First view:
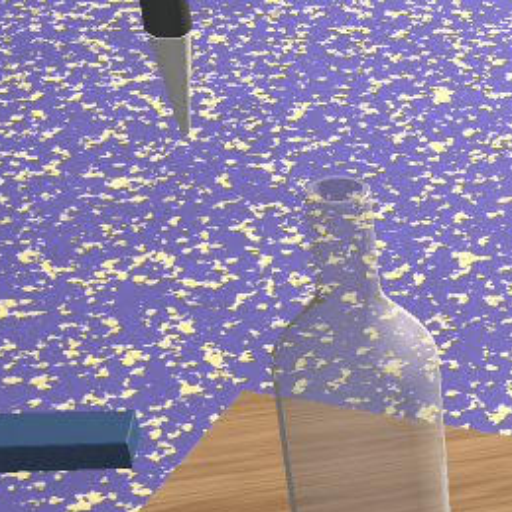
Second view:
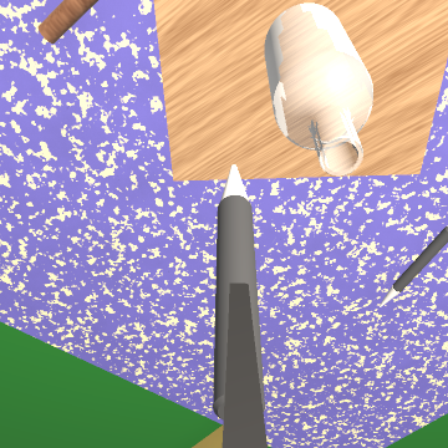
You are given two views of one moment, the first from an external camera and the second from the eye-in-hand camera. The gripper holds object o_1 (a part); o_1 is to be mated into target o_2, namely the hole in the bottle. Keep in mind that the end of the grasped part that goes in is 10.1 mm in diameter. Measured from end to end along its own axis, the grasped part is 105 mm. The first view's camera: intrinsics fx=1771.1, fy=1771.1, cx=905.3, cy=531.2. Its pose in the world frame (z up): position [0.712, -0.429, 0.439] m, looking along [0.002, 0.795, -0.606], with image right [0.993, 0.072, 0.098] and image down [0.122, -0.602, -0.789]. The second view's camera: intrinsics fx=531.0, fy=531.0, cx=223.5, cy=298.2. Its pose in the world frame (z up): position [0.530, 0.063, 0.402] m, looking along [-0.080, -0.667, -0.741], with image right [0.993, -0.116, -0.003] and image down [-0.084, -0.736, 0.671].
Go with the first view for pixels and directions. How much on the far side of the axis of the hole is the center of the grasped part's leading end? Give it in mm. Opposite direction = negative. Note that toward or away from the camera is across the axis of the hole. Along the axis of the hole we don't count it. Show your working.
The first view: tip at (185, 133), hole at (337, 189)
The second view: tip at (233, 167), hole at (341, 157)
Let g be the gap along the axis, d the offset away from the first view's camera, and s the offset to the right in the first view
s ≈ -34.1 mm
In the first view it looks 15.2 mm out along the axis: 0.89 g + 0.45 d + 0.02 s = 15.2
In the second view it looks -10.6 mm out along the axis: 0.49 g - 0.87 d - 0.08 s = -10.6
Solving: g = 7.9 mm, d = 19.7 mm
Answer: 19.7

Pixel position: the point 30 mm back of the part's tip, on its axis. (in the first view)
(166, 18)

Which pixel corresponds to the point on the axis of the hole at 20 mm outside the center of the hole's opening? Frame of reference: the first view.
(329, 115)

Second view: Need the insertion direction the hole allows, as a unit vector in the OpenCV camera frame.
[0.00, -0.67, 0.74]

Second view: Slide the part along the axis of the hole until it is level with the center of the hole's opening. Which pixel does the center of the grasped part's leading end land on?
(233, 156)

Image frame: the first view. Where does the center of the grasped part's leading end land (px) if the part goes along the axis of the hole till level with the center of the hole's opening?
(189, 162)
